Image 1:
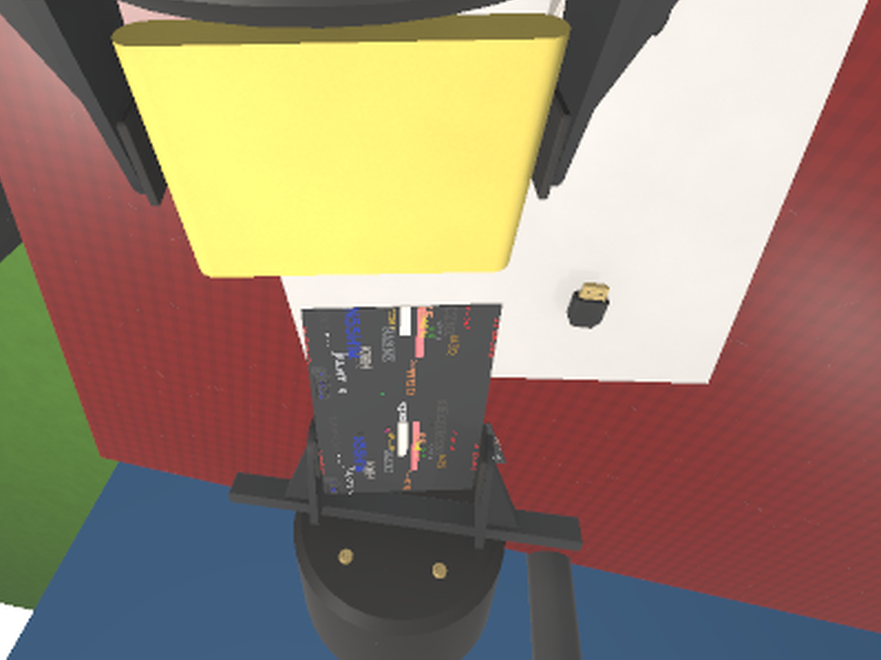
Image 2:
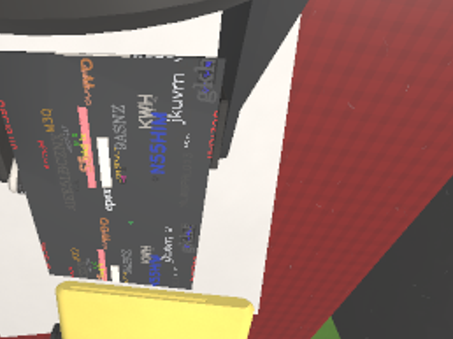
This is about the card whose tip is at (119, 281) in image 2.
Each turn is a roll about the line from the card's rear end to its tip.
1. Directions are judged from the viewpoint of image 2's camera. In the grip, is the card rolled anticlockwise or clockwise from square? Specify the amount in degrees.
10 degrees clockwise
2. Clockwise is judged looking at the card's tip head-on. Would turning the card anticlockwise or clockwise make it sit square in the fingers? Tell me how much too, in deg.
10 degrees clockwise
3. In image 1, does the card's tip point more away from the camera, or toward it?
toward
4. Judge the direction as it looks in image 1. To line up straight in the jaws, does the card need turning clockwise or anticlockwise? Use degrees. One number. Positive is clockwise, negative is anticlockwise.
+10
